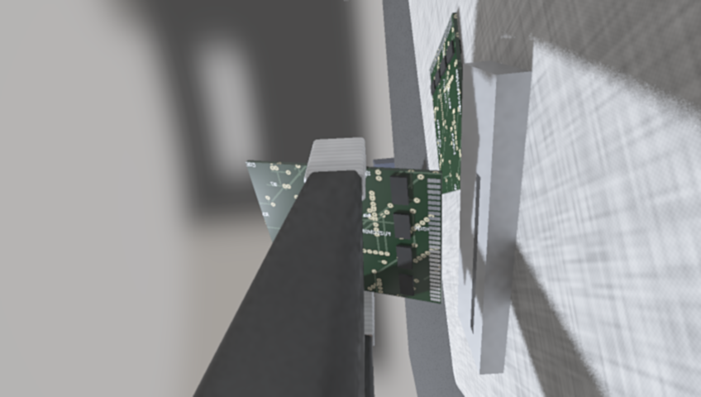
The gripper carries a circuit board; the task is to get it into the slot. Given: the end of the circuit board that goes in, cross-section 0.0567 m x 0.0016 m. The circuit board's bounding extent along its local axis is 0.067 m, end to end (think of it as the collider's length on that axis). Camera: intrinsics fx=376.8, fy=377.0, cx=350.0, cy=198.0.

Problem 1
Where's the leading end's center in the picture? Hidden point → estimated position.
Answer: (441, 245)
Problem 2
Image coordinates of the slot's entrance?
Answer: (474, 260)
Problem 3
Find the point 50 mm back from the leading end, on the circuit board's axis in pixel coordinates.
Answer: (306, 229)
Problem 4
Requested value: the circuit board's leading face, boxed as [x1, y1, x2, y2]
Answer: [441, 172, 442, 302]
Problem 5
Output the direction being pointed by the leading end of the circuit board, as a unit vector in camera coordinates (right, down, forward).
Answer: [0.94, 0.08, -0.34]
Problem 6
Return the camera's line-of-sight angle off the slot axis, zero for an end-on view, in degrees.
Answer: 76 degrees
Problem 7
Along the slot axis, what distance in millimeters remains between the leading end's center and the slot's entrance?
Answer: 9.5 mm
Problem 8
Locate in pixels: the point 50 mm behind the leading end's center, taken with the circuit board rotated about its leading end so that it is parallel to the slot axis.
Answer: (292, 257)
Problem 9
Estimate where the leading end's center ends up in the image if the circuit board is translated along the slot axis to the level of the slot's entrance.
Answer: (470, 243)
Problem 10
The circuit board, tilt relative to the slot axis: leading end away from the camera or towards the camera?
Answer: Towards
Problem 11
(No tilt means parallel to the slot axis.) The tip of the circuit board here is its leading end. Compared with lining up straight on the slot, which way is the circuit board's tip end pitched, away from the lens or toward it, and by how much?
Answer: Toward the lens, 16°
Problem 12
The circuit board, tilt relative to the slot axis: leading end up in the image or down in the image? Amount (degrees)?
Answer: Down, 12 degrees
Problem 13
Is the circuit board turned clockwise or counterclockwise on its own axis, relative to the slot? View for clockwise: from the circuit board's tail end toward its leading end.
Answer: Clockwise
